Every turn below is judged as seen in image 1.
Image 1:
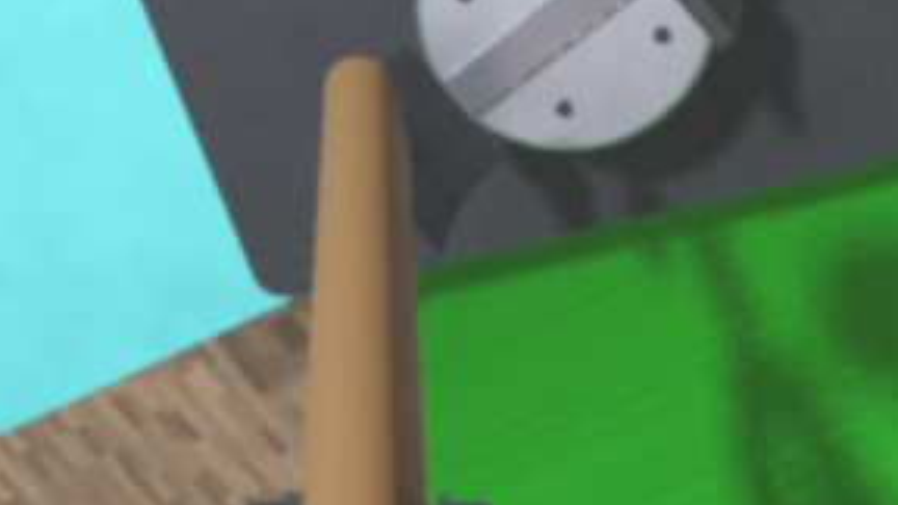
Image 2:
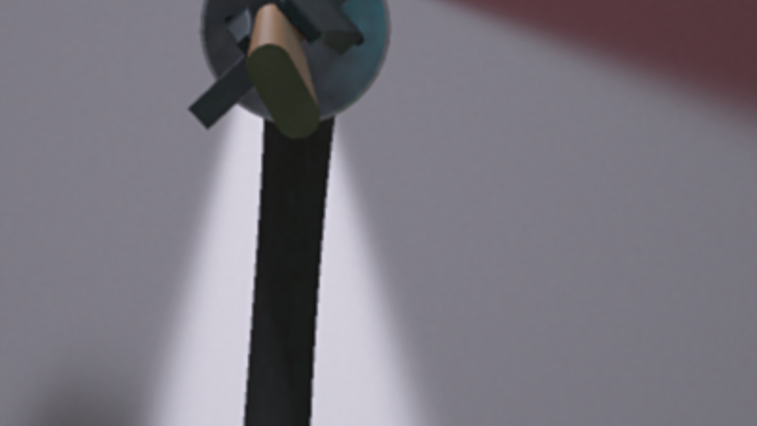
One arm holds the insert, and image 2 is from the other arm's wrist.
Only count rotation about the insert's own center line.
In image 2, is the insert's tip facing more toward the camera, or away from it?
toward
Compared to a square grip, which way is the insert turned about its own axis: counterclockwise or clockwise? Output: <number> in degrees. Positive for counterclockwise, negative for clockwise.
14
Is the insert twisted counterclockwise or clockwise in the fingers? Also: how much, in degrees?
counterclockwise, 14°
